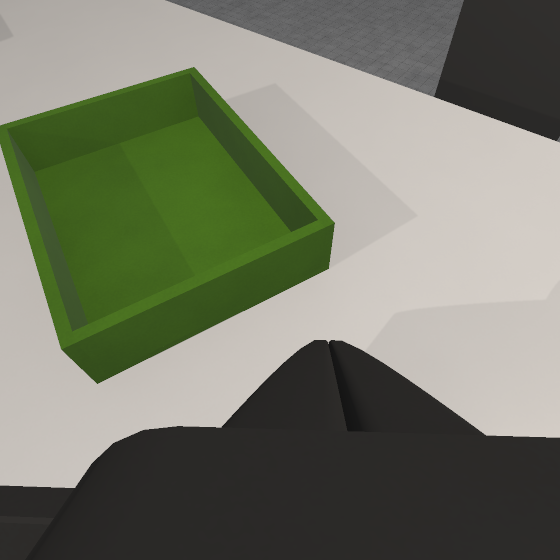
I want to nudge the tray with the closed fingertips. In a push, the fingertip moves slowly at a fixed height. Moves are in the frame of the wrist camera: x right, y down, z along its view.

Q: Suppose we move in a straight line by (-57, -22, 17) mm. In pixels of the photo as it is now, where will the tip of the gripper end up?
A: (151, 283)

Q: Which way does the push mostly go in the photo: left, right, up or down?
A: left

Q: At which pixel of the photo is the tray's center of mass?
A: (158, 203)

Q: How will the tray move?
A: It slides, and turns clockwise by about 15° (seen from above).

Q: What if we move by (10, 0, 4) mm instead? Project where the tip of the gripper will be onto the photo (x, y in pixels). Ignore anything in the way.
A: (359, 358)
